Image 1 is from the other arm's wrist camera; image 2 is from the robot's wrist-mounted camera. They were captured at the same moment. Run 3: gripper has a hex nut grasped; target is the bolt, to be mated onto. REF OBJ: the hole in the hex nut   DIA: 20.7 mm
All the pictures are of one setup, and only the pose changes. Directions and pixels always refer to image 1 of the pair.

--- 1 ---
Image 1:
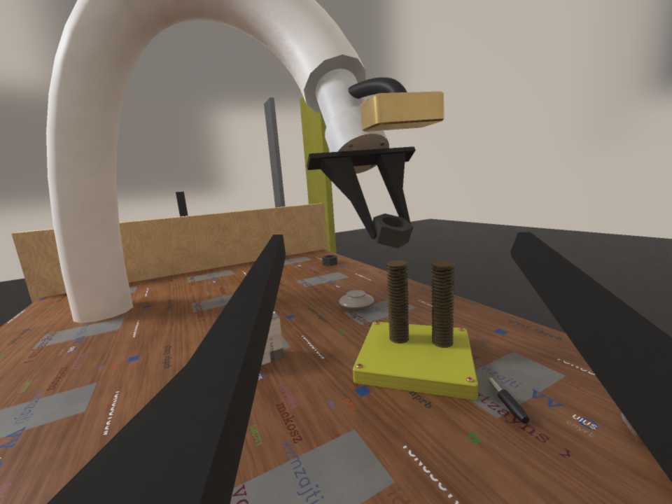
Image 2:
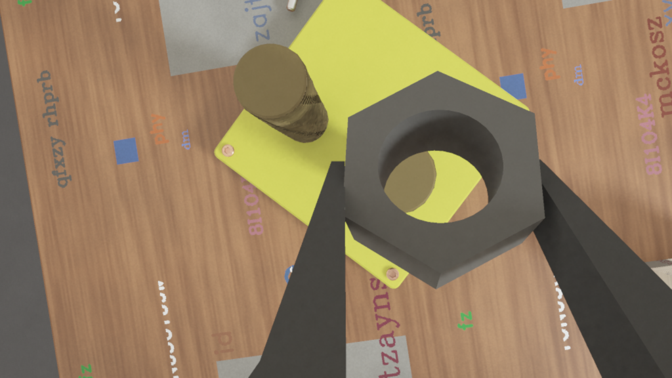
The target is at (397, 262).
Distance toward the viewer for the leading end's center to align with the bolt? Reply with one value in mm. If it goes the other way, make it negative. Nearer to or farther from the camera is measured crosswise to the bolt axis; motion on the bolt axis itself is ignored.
1.4
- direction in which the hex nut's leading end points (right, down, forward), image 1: [-0.16, 0.85, 0.50]

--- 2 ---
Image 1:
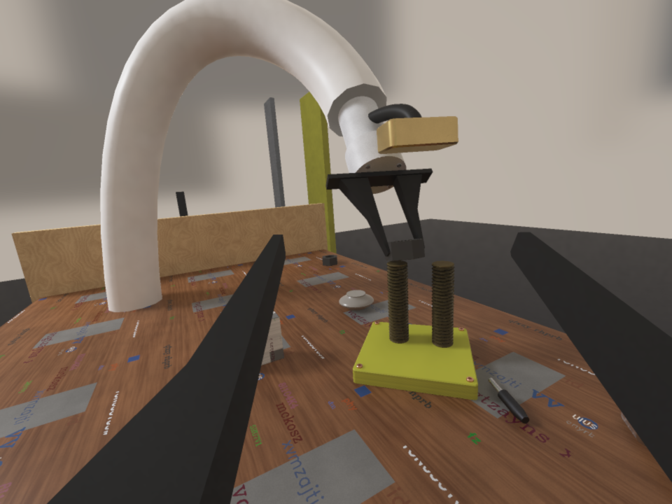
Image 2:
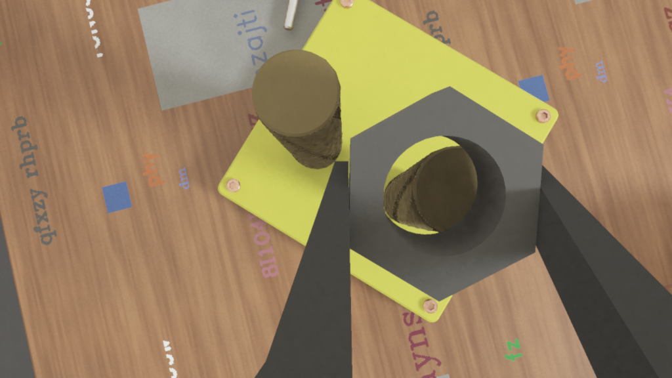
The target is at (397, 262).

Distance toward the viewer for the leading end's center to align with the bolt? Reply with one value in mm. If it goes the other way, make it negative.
2.3
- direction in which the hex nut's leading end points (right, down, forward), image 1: [0.11, 0.99, 0.04]

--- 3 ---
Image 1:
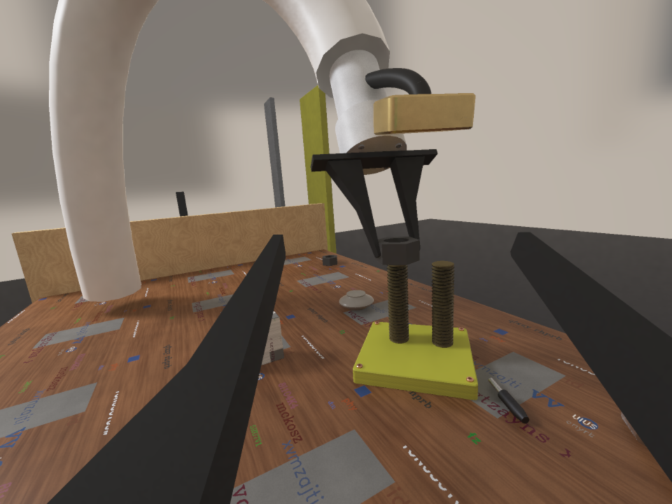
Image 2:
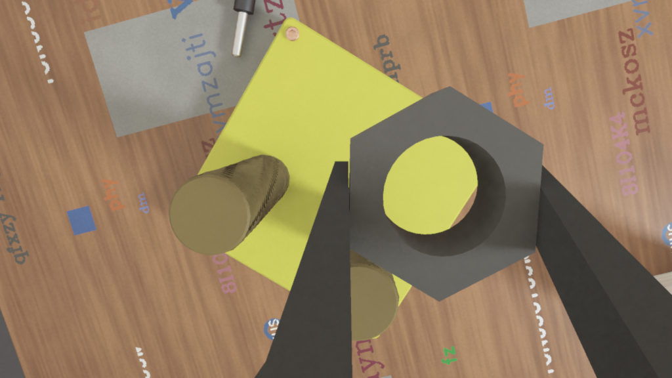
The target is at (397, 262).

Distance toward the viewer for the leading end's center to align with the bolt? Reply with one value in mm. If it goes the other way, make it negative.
-32.8
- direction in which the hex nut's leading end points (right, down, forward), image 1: [0.07, 0.97, 0.21]
